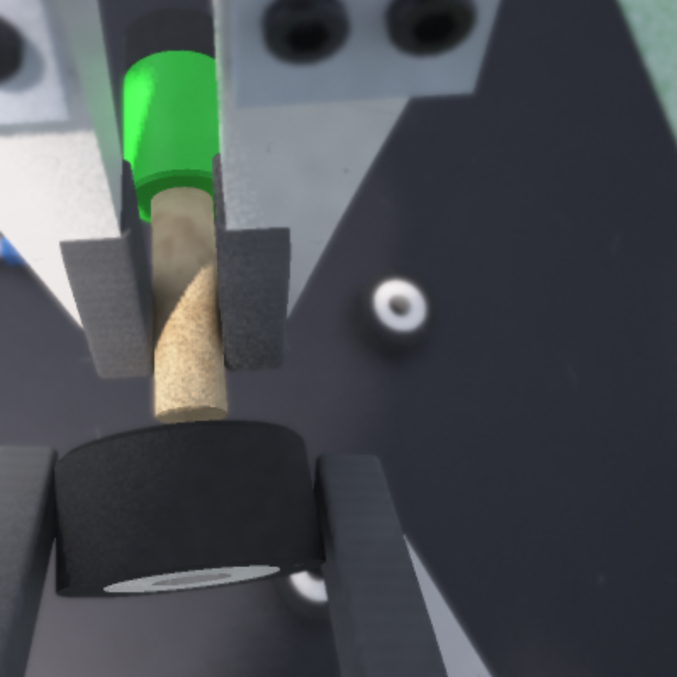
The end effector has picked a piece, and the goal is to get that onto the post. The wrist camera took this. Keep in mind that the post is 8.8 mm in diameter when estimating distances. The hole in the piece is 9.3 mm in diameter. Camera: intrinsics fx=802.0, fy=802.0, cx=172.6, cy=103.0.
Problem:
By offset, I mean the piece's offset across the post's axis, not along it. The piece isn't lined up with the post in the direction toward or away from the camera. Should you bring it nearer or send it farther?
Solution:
Nearer
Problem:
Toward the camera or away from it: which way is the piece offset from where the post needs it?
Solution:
Away
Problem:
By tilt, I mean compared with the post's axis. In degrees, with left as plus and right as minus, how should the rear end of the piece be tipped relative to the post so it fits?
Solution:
+4°
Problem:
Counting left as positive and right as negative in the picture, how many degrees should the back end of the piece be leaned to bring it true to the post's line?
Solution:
4°
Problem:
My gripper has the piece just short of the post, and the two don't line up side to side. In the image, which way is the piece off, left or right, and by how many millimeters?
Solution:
Left, 1.6 mm
